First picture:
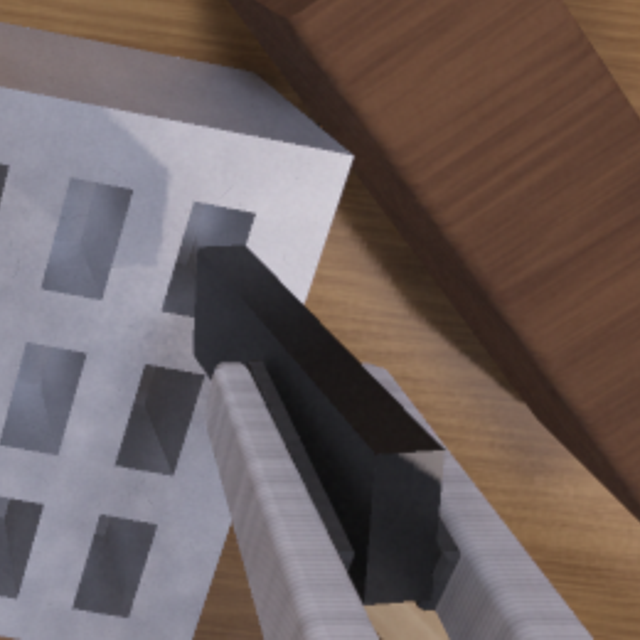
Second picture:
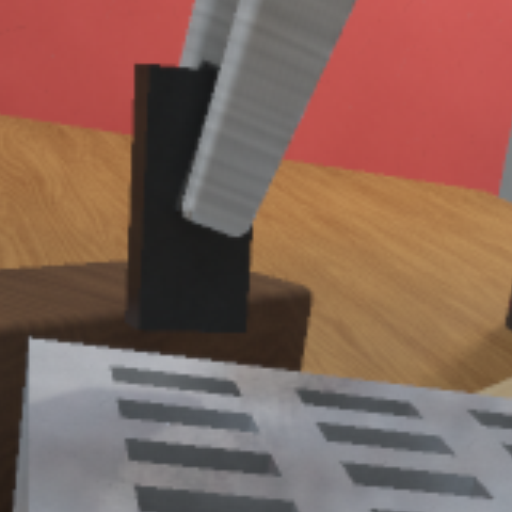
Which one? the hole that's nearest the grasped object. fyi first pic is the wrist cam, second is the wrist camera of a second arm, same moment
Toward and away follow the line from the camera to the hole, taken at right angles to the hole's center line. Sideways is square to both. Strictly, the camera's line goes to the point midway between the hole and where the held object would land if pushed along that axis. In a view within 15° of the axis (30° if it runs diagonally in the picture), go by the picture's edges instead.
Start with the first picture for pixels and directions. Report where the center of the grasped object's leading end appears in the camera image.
[219, 299]
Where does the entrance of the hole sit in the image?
[207, 262]
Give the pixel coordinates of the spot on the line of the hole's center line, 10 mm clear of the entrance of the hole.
[233, 302]
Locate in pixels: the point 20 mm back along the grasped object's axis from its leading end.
[292, 391]
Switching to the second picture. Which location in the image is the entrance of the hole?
[175, 381]
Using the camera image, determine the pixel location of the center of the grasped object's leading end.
[185, 327]
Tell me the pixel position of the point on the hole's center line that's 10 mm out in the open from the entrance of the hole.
[183, 322]
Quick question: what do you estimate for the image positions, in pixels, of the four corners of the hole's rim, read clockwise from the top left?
[109, 365], [234, 380], [242, 397], [113, 381]
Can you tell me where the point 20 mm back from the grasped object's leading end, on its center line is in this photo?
[192, 203]
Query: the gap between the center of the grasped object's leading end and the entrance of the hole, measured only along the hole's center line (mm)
10
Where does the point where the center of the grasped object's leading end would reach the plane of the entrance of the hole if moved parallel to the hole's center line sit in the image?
[178, 384]
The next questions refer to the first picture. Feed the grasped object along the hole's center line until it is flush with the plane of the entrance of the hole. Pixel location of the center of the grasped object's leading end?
[195, 262]
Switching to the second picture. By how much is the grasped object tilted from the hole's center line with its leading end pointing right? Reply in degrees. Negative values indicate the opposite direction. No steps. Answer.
5
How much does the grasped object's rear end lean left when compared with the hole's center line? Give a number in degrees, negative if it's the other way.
5
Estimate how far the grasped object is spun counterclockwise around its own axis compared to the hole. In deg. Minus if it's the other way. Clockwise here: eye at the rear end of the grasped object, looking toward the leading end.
12
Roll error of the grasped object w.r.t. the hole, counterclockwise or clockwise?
Counterclockwise
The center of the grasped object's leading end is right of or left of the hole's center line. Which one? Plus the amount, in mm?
1 mm right
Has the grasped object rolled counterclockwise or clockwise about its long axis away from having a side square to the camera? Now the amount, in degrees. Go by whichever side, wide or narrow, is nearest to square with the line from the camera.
18° counterclockwise
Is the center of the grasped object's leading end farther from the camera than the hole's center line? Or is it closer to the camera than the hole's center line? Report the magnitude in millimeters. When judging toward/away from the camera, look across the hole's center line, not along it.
2 mm closer
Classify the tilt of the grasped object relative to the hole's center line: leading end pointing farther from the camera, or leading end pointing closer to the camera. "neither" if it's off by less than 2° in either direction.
Closer
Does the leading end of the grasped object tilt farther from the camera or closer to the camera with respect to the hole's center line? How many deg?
3° closer
